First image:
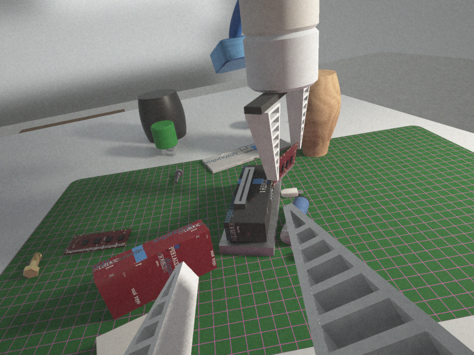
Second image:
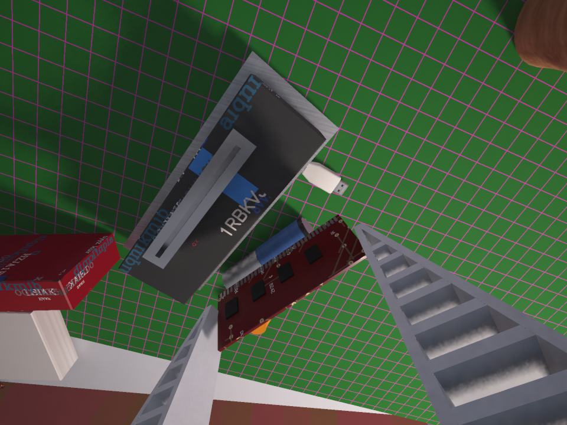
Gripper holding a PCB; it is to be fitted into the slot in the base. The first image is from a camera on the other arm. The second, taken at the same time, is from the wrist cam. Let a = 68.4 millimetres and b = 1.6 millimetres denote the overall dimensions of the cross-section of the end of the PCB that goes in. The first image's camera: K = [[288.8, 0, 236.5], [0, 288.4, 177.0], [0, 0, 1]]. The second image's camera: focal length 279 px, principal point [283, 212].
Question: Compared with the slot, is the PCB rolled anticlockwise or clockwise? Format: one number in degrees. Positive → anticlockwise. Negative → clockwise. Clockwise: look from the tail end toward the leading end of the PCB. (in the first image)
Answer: -17.3

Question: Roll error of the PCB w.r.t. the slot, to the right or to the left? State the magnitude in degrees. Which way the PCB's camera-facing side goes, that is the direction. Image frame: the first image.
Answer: left, 17.3°

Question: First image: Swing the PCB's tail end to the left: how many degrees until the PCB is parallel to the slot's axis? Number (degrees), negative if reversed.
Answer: 10.9

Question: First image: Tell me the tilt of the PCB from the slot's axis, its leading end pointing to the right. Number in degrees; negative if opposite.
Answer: -10.9

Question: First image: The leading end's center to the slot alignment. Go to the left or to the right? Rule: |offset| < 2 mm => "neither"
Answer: left

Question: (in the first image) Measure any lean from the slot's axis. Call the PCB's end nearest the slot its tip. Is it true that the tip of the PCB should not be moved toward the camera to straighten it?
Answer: Yes
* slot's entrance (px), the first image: [245, 183]
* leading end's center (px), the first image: [283, 175]
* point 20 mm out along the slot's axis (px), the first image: [243, 168]
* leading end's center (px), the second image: [277, 256]
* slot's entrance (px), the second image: [194, 206]
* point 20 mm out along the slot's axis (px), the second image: [179, 227]
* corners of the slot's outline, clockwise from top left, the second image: [235, 145], [240, 149], [159, 257], [155, 254]
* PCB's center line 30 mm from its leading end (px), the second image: [291, 304]
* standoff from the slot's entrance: 6.4 mm
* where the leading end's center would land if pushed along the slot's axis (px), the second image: [277, 249]
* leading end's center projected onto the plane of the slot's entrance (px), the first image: [284, 180]
